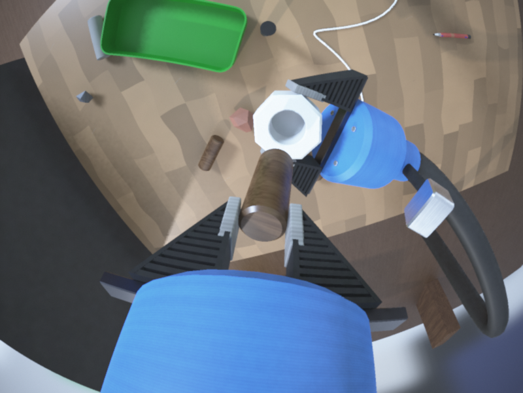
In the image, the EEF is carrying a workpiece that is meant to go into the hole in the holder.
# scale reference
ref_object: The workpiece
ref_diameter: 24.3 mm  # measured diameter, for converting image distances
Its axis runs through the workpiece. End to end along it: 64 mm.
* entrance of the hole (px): (287,128)
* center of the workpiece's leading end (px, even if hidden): (276,162)
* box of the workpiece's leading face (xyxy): [261, 149, 290, 175]
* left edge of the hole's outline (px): (269,126)
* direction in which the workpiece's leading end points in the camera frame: [0.17, -0.60, 0.78]
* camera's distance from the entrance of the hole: 17.4 cm
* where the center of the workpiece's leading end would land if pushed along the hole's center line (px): (277,152)
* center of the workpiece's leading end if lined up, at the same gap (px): (286,136)
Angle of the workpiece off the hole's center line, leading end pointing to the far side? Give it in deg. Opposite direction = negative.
-4.1
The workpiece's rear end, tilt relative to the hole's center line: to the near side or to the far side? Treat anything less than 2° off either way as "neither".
far side
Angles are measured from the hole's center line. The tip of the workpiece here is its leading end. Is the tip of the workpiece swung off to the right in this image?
Yes.
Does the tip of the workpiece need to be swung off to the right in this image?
No.
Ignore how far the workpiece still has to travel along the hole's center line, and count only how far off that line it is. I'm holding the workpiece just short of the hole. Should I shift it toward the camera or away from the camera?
I should shift it toward the camera.
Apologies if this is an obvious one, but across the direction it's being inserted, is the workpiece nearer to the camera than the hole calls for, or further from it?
further
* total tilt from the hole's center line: 4.5°
